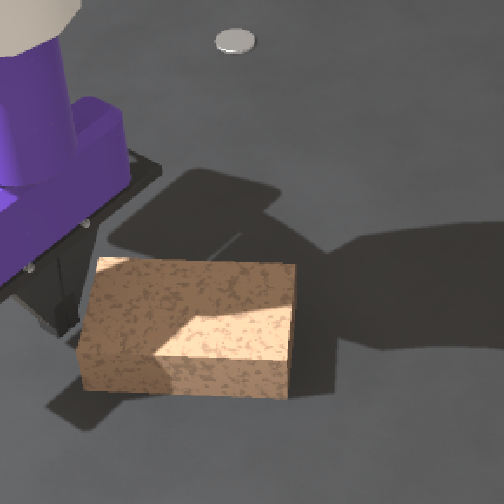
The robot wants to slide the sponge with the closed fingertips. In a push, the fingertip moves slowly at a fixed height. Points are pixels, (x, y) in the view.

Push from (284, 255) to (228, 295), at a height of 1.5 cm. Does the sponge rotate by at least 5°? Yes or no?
Yes
